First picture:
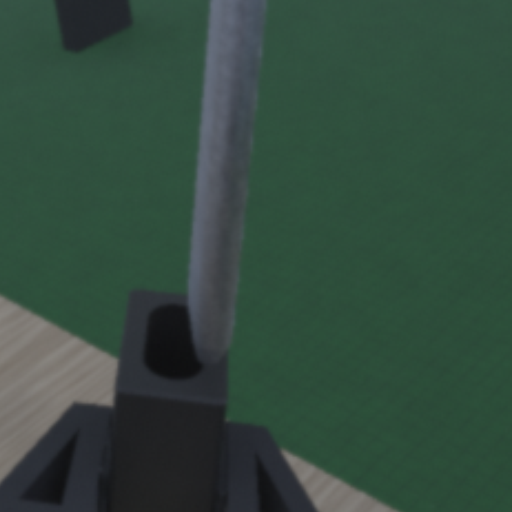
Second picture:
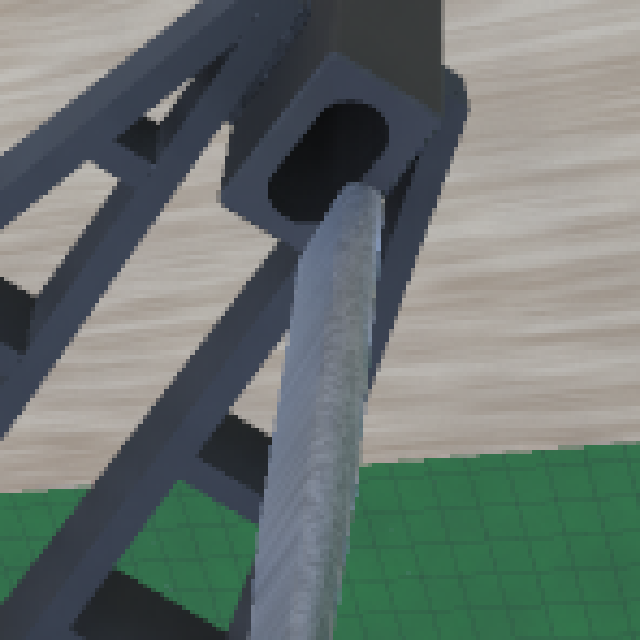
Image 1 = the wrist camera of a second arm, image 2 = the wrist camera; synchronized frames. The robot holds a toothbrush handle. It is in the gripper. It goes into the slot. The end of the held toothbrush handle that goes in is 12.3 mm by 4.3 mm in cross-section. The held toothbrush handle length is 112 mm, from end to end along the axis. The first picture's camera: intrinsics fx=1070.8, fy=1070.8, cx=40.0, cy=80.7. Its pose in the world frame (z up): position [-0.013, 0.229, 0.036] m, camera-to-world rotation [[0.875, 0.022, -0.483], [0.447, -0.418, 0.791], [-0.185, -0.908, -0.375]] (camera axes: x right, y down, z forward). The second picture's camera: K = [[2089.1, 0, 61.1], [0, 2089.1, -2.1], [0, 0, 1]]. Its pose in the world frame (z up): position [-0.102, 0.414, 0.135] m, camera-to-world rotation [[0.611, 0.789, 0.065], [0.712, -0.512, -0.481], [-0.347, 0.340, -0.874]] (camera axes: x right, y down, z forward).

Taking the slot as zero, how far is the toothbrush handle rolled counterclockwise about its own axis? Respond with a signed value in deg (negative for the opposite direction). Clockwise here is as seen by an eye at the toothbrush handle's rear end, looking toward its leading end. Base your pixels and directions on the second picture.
7

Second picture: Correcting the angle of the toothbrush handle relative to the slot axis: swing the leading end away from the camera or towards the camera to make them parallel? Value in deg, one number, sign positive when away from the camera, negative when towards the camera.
1

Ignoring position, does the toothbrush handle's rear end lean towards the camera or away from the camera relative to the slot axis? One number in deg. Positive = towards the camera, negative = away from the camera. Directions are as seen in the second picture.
-1

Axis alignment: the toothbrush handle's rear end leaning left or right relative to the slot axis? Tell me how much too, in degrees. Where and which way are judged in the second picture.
Left, 1°

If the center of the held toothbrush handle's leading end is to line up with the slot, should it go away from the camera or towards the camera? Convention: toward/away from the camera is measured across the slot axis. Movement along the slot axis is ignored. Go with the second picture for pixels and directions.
Towards

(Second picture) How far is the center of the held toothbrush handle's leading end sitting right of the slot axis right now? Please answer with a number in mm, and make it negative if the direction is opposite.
1.9

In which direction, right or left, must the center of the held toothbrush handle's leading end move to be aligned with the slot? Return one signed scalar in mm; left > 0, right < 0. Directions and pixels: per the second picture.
1.9
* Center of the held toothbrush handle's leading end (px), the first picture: [206, 344]
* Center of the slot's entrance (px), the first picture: [175, 340]
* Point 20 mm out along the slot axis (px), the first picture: [187, 196]
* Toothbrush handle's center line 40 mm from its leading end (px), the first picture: [235, 30]
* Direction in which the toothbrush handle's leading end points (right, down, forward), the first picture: [-0.01, 0.91, 0.41]
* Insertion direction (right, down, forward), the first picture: [-0.02, 0.92, 0.39]
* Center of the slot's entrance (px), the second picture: [327, 162]
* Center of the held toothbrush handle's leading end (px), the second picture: [343, 211]
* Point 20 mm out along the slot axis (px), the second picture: [315, 278]
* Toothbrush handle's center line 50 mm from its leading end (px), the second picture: [299, 571]
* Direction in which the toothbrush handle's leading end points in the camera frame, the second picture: [0.18, -0.45, 0.87]
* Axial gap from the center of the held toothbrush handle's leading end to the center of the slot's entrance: 1.9 mm
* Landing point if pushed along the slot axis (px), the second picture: [344, 201]
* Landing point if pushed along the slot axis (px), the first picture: [205, 357]
